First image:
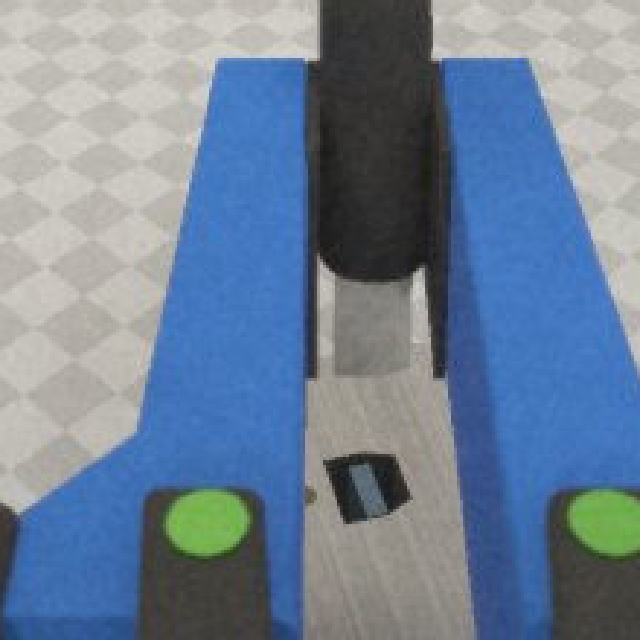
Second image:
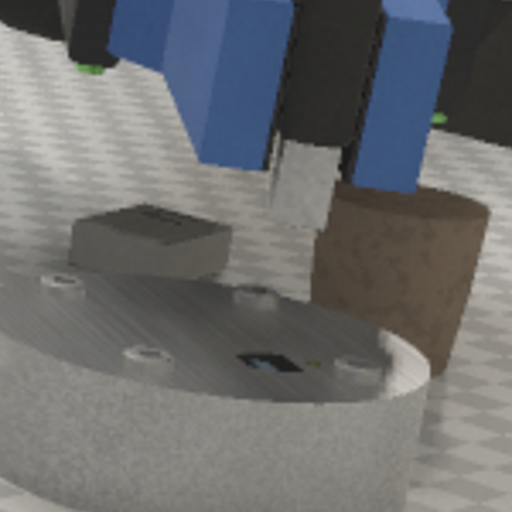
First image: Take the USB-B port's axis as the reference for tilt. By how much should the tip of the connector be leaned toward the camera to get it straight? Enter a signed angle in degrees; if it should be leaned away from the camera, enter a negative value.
-4°

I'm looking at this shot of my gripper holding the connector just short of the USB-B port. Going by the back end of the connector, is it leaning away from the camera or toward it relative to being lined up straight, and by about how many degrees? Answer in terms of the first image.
Away from the camera, 4°

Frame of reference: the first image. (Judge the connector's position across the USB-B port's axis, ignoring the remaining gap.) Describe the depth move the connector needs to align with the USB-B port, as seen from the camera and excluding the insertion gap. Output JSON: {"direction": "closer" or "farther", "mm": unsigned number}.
{"direction": "farther", "mm": 2.5}

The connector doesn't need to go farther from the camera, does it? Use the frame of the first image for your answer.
Yes, it does.

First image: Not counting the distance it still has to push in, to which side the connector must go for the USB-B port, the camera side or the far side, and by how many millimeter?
To the far side, 2.5 mm.

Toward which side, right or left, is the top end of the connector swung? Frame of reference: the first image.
left

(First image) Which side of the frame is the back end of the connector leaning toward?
Left

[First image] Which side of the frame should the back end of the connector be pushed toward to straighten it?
Right

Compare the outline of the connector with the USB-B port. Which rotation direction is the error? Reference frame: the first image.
Clockwise

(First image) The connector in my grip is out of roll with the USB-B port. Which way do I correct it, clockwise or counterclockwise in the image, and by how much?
Counterclockwise, by 16°.
